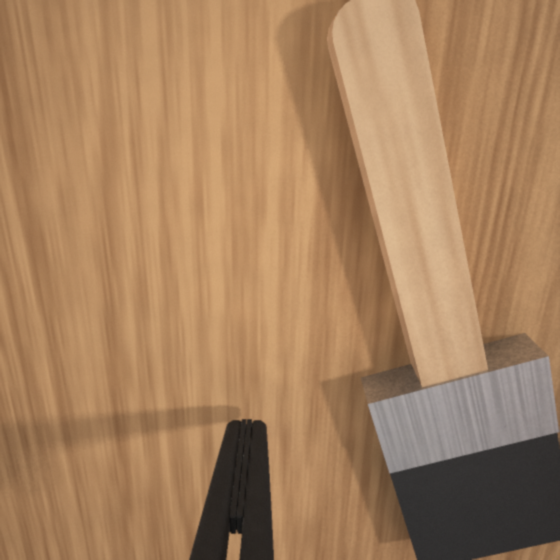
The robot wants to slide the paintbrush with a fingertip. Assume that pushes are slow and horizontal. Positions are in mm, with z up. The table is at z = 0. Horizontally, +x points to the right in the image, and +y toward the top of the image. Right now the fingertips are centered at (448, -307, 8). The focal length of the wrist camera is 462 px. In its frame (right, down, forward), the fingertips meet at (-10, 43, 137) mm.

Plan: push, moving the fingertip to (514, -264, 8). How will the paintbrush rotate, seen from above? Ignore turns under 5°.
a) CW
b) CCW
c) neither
a
